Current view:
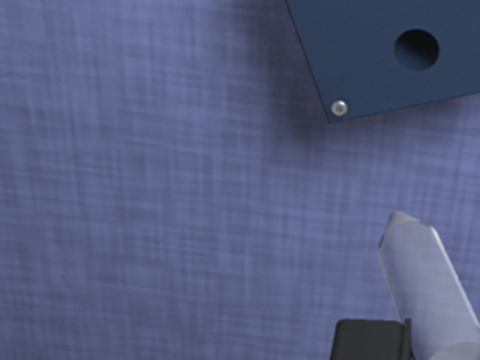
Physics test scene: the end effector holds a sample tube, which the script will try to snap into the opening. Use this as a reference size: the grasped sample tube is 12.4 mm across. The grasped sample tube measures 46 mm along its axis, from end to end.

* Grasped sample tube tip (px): (396, 217)
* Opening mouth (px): (416, 50)
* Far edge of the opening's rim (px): (414, 70)
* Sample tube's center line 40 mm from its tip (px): (448, 348)
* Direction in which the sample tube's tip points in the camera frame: [-0.25, -0.42, 0.87]
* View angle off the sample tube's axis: 35 degrees
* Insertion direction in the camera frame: [0.04, -0.48, 0.88]
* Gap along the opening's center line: 87.8 mm
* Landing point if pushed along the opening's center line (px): (418, 46)
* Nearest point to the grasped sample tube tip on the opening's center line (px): (393, 222)

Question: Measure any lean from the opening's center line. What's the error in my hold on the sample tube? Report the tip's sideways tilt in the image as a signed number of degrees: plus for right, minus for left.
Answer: -16°

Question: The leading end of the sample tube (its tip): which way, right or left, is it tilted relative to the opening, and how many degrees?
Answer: Left, 16°

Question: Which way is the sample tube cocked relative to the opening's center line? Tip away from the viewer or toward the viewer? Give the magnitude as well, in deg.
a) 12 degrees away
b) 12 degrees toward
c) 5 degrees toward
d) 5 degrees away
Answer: d

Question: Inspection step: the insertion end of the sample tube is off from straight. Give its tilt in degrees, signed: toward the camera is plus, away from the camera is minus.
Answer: -5°

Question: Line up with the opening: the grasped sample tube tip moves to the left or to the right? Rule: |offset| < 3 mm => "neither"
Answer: neither
